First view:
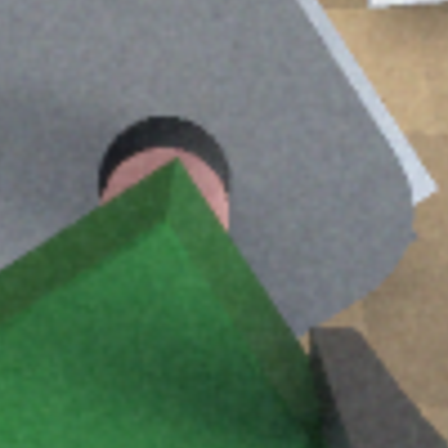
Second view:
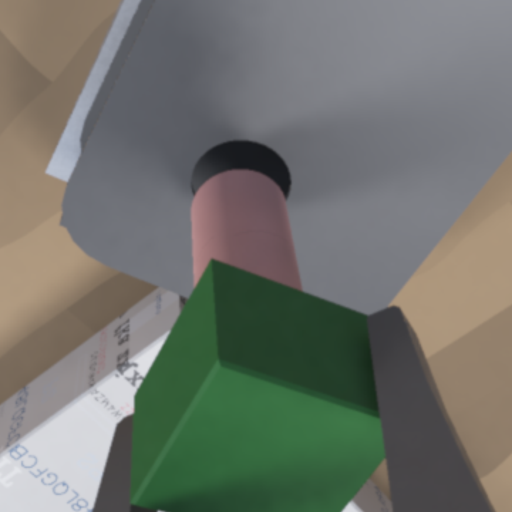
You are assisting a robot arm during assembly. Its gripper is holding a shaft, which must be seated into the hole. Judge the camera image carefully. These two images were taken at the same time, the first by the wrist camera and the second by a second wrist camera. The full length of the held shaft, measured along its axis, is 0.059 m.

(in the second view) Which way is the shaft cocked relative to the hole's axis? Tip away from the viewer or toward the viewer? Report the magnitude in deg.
2° away
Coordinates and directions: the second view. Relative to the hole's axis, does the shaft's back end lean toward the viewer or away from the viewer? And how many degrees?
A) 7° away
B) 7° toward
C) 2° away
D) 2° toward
D
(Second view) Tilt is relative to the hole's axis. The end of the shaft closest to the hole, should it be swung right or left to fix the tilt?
It should be swung right.
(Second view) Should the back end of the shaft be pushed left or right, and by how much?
Left, 4°
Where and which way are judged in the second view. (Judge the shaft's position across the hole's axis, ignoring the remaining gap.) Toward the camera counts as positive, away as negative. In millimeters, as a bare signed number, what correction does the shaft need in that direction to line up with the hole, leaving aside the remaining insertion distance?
-1
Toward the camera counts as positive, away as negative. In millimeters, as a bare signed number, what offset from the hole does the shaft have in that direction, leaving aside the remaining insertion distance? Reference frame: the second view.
1
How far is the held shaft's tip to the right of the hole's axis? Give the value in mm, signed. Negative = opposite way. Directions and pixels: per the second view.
0
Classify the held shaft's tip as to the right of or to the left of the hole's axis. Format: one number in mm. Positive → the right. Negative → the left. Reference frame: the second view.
0
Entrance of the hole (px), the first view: (164, 182)
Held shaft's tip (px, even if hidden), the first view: (165, 208)
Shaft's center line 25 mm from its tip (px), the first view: (151, 279)
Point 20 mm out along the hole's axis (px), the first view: (168, 232)
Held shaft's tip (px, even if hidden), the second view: (238, 207)
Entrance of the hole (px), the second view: (241, 183)
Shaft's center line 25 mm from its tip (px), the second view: (248, 295)
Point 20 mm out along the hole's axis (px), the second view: (239, 250)
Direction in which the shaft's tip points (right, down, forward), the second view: [-0.06, -0.59, 0.81]
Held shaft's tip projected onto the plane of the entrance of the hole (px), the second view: (239, 180)
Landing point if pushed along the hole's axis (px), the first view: (164, 188)
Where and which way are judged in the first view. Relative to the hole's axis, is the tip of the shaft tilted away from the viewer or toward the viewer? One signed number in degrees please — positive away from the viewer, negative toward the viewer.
+1
